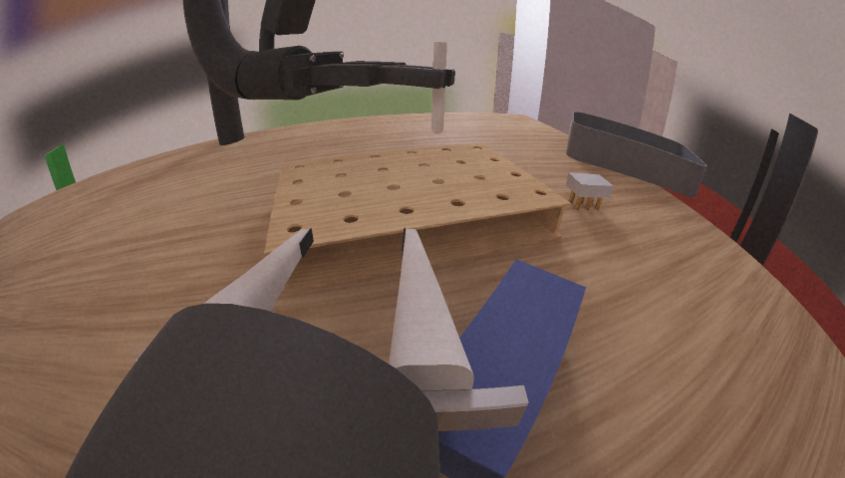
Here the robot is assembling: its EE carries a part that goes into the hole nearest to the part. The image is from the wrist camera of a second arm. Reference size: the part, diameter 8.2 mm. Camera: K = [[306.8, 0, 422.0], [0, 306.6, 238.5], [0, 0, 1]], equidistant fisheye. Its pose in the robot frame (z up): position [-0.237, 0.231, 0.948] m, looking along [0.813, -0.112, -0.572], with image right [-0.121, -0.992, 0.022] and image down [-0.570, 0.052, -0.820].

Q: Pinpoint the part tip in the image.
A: (437, 133)
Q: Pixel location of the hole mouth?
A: (438, 181)
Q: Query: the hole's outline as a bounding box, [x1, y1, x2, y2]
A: [432, 179, 444, 184]
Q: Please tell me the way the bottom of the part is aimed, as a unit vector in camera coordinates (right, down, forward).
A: [-0.02, 0.82, 0.57]
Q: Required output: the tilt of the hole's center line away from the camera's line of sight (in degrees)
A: 66
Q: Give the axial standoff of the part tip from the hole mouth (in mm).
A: 36
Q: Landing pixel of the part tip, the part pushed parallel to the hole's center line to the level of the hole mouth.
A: (435, 181)
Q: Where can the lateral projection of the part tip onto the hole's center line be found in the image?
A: (441, 133)
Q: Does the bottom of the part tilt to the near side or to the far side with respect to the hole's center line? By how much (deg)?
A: 0°
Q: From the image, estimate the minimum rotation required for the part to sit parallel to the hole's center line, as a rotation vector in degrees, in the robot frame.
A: [0, 0, 0]
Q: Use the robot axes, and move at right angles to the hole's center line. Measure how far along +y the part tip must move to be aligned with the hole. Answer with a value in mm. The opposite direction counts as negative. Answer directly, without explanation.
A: -3
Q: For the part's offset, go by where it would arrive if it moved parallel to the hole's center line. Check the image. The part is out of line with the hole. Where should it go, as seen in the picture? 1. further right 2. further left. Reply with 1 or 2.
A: 1
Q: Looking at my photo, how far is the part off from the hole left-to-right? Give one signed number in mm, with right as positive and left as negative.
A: -3 mm
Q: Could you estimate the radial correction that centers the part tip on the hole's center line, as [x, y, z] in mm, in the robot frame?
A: [0.5, -2.7, 0.0]
